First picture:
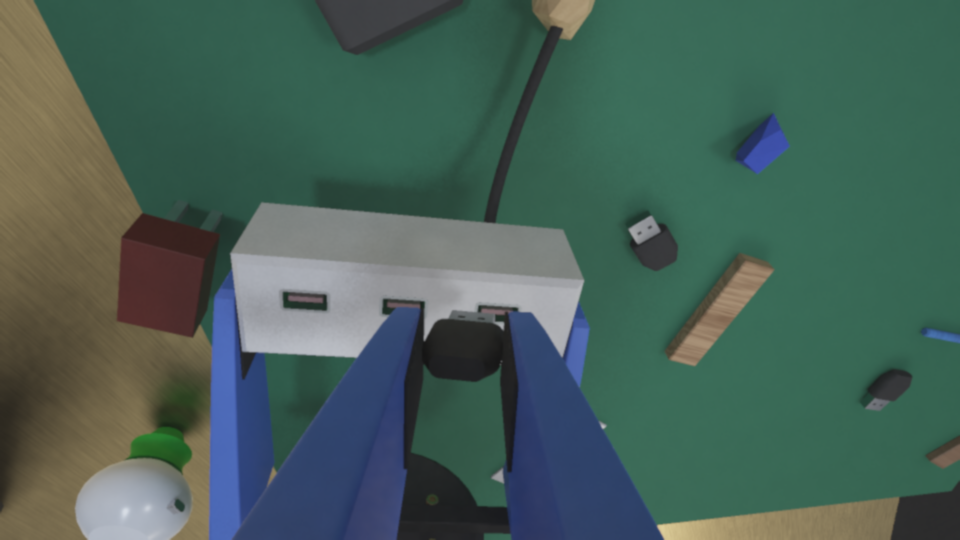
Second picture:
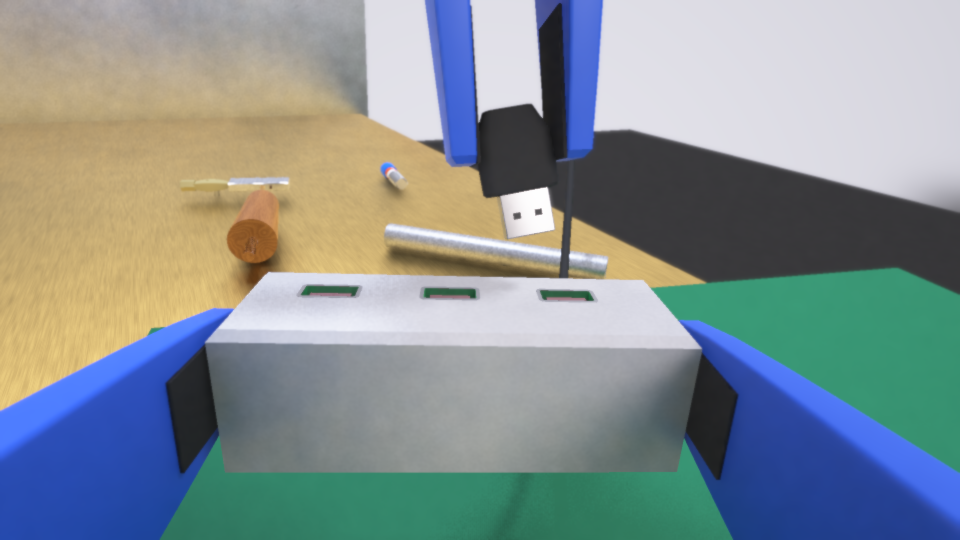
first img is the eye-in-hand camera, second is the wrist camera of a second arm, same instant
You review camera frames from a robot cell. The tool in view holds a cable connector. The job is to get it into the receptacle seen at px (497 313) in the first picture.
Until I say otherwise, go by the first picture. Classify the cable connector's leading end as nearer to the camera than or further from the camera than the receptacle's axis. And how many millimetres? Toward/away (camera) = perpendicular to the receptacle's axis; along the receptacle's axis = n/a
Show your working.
The first picture: tip at x=473, y=320, receptacle at x=497, y=313
The second picture: tip at x=529, y=234, receptacle at x=566, y=295
Let g be the gap along the axis, d the offset away from the first picture's camera, and s the offset to the right in the first picture
s ≈ -6.4 mm
In the first picture it looks 0.8 mm out along the axis: 0.61 g + 0.79 d + 0.03 s = 0.8
In the second picture it looks 12.3 mm out along the axis: 0.92 g - 0.35 d + 0.18 s = 12.3
Solving: g = 11.7 mm, d = -7.8 mm
So: 7.8 mm nearer
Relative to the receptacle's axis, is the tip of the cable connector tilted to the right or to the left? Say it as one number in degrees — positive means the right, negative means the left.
+8
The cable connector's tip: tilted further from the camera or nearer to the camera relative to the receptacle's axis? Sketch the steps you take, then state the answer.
Tip at x=473, y=320
20 mm back along its center line: x=461, y=353
If it were straight, that would be at x=478, y=378
The difference has a component of 22.8 px nearer to the camera
At about 3.53 px/mm, that's 22.8 / 3.53 = 6.5 mm
Its rear end leans asin(6.5 / 20) = 19° that way, so its tip points further from the camera
So: further
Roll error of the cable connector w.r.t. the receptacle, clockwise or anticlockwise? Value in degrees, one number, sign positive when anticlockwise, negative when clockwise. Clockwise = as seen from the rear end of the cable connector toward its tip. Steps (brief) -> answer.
Across its tip, its midline runs from x=451, y=318 to x=494, y=322
Matched to the receptacle, that would run from x=451, y=317 to x=494, y=324
So it's rolled about 4° anticlockwise
So: +4
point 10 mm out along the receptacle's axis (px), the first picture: x=501, y=337
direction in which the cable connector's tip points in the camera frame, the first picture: [0.09, -0.25, 0.96]
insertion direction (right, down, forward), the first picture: [-0.08, -0.53, 0.84]
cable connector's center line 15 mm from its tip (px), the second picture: x=517, y=166
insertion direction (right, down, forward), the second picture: [-0.04, 0.94, 0.35]
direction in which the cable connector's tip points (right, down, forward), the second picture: [0.18, 0.98, 0.08]
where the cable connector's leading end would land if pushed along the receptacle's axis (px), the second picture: x=525, y=284
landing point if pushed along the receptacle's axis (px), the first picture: x=470, y=293
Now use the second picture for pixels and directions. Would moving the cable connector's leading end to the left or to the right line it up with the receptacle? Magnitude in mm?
9.1 mm right
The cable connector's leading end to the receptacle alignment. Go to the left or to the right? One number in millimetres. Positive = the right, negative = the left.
+9.1
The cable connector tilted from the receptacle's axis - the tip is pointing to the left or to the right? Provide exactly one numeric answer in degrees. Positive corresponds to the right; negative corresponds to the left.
+15
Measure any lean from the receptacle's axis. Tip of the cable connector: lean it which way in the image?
Left
